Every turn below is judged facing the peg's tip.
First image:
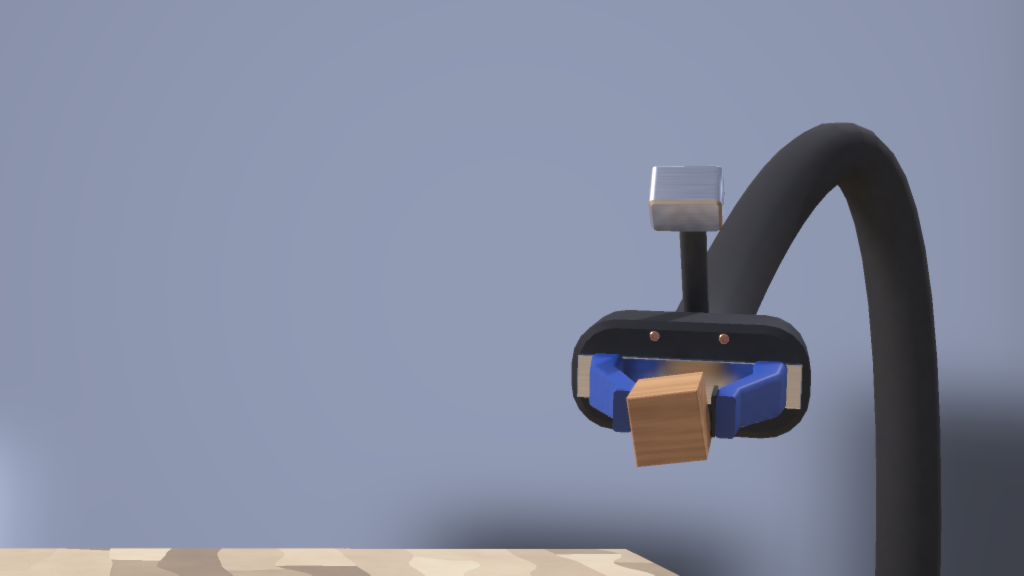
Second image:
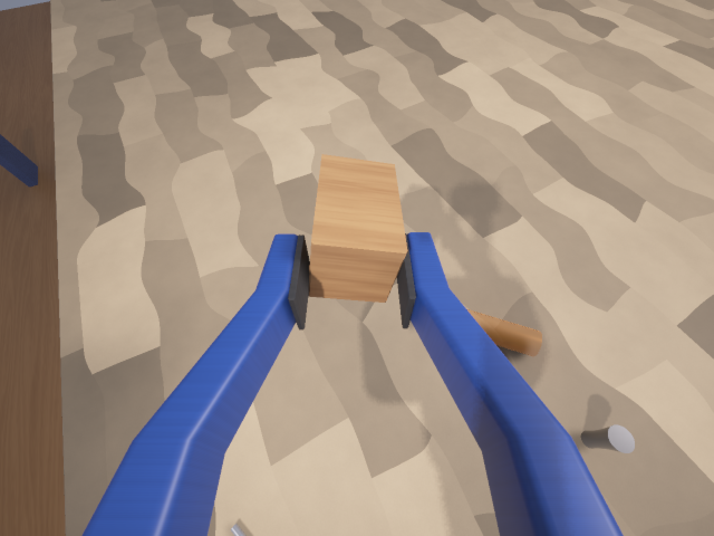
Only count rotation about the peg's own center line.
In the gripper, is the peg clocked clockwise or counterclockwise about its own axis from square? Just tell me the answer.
counterclockwise
